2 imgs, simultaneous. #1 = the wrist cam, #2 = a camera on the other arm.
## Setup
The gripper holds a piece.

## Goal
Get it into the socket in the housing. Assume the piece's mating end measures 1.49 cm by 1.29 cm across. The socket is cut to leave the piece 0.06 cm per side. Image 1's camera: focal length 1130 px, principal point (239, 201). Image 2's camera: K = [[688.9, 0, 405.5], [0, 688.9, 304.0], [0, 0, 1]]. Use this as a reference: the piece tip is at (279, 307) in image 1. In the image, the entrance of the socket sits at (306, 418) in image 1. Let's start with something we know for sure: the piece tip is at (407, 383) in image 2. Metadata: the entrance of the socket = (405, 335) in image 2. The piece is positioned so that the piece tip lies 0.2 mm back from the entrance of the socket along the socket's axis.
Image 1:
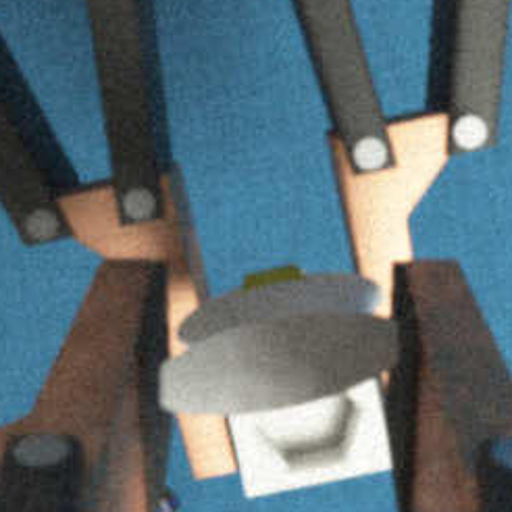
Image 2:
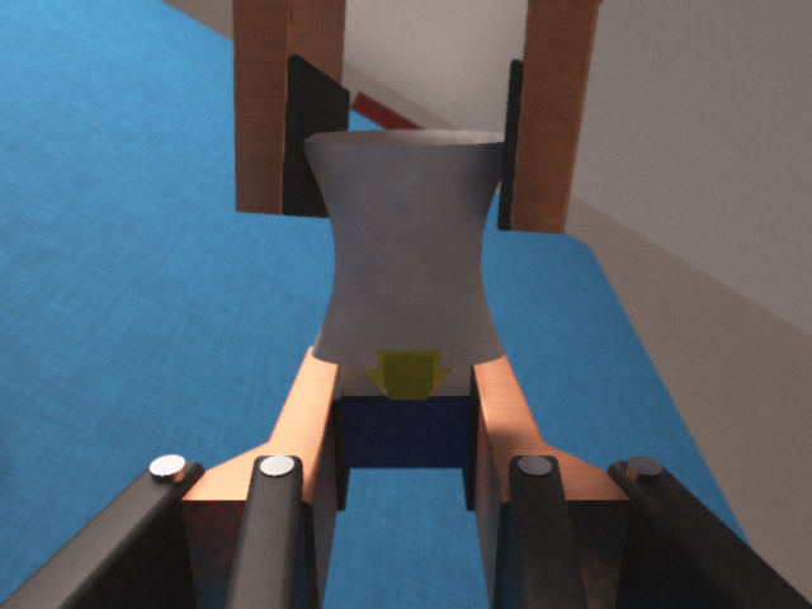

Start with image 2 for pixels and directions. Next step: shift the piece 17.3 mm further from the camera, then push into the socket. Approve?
Yes. It's already straight, so go ahead.
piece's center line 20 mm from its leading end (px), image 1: (279, 332)
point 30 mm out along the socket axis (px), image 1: (311, 481)
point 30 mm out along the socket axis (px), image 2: (405, 174)
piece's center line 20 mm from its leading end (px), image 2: (408, 269)
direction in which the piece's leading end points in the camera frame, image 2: [0.00, 0.91, 0.42]
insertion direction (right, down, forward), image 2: [0.00, 0.91, 0.42]
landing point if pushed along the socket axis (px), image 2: (407, 384)
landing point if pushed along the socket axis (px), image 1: (279, 307)
